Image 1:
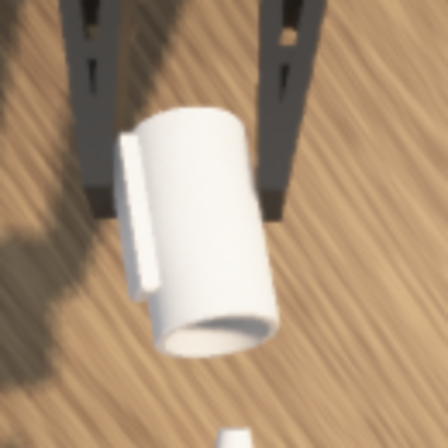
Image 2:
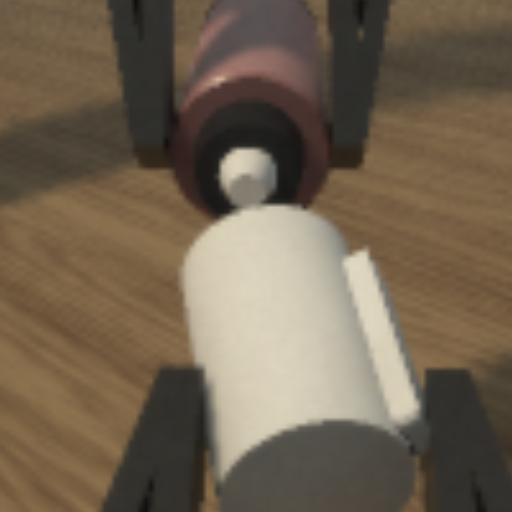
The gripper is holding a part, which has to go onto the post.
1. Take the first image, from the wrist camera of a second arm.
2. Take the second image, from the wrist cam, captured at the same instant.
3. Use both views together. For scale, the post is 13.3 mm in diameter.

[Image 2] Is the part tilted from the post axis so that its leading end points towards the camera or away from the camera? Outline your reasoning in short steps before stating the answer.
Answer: Leading end at x=265, y=271
20 mm back along its center line: x=299, y=412
If it were straight, that would be at x=263, y=348
The difference has a component of 68.7 px away from the camera
At about 10.3 px/mm, that's 68.7 / 10.3 = 6.7 mm
Its tail end leans asin(6.7 / 20) = 20° that way, so its leading end points towards the camera
So: Towards

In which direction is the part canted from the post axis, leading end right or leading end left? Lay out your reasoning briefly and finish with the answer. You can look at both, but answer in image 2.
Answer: Leading end at x=265, y=271
20 mm back along its center line: x=299, y=412
If it were straight, that would be at x=263, y=348
The difference has a component of 41.2 px right
At about 11.24 px/mm, that's 41.2 / 11.24 = 3.7 mm
Its tail end leans asin(3.7 / 20) = 11° that way, so its leading end points left
So: Left

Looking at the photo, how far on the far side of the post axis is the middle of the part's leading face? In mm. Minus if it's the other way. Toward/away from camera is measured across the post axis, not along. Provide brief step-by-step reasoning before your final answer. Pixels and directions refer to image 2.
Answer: Image 2: leading end at x=265, y=271, post at x=246, y=192
Image 1: leading end at x=217, y=337, post at x=233, y=428
Let g be the gap along the axis, d the offset away from image 2's camera, and s the offset to the right in image 2
s ≈ 2.5 mm
In image 2 it looks 7.8 mm out along the axis: 0.29 g + 0.96 d - 0.03 s = 7.8
In image 1 it looks 12.2 mm out along the axis: 0.99 g + 0.13 d + 0.01 s = 12.2
Solving: g = 11.7 mm, d = 4.7 mm
So: 4.7
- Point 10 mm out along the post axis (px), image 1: x=233, y=351
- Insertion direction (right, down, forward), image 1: [0.00, 0.99, 0.13]
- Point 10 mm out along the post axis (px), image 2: x=244, y=220
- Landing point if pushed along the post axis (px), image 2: x=267, y=234
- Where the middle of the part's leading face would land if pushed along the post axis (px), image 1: x=217, y=424
